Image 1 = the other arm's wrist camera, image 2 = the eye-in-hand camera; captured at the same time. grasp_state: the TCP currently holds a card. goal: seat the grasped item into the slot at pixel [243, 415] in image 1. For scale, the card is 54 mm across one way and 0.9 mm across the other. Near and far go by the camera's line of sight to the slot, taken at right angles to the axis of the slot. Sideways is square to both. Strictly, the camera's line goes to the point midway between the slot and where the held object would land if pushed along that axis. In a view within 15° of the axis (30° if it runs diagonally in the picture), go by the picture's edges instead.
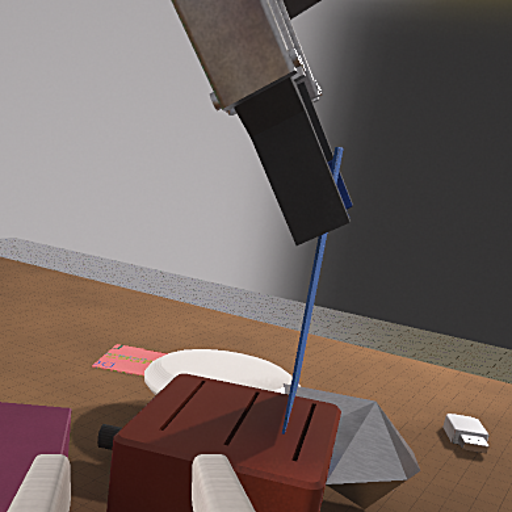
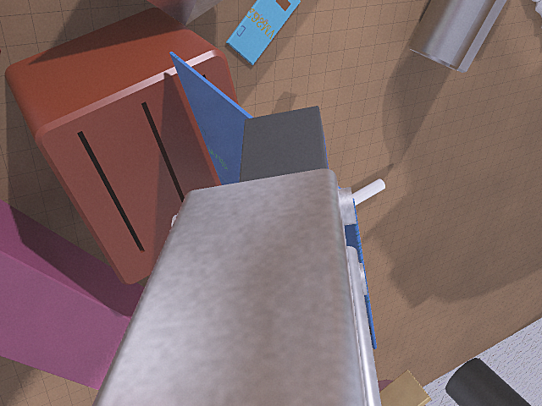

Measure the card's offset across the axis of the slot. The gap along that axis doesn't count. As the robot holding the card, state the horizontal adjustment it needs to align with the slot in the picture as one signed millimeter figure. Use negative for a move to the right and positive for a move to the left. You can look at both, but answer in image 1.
+15.3 mm
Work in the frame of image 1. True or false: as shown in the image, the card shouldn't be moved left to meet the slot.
False
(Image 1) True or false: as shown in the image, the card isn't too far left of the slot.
True
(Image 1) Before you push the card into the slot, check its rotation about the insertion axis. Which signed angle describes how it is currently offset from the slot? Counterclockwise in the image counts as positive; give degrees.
+2.7°
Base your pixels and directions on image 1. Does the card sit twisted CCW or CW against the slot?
It sits twisted 2.7° CCW.
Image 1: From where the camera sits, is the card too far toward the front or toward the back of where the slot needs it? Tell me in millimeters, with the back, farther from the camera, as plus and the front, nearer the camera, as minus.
+11.2 mm
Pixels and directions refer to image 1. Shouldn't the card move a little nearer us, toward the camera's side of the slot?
Yes
